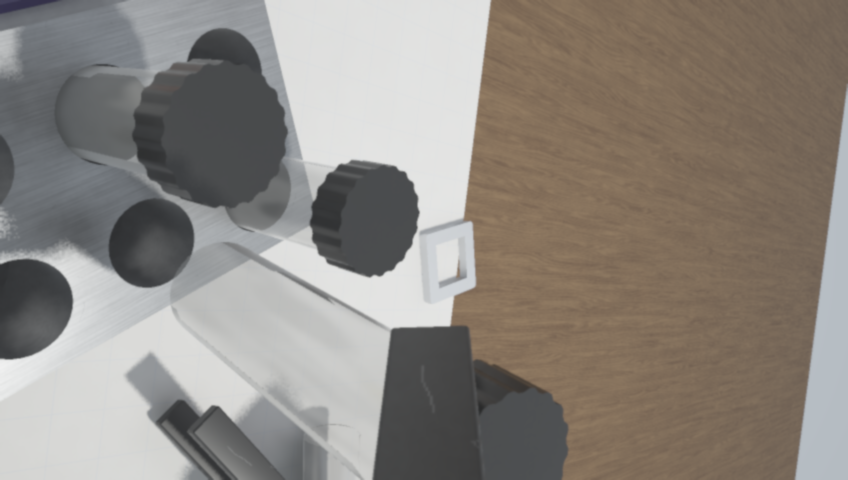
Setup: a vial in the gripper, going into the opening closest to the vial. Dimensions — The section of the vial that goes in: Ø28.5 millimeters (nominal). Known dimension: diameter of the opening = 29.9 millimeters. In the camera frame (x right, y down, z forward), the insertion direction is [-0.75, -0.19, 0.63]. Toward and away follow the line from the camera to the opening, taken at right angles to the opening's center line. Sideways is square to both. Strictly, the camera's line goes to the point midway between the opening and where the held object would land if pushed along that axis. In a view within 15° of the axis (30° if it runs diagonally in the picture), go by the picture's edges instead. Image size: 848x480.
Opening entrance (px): (153, 243)
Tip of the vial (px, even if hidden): (217, 289)
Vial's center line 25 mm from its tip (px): (258, 317)
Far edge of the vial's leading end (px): (253, 303)
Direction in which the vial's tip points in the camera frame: [-0.64, -0.25, 0.73]
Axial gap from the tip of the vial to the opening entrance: 0.0414 m
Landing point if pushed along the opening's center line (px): (144, 258)
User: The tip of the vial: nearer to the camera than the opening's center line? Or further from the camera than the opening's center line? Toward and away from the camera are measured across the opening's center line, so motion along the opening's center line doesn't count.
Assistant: Nearer
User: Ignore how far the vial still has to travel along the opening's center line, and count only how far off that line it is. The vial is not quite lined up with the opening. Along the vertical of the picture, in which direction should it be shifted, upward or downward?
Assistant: Upward
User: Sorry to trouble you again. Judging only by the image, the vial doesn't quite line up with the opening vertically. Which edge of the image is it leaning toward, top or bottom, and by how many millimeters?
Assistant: Bottom, 5.7 mm
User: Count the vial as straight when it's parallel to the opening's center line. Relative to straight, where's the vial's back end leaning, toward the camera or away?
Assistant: It's leaning toward the camera.
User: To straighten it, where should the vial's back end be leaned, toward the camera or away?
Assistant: It should be leaned away from the camera.
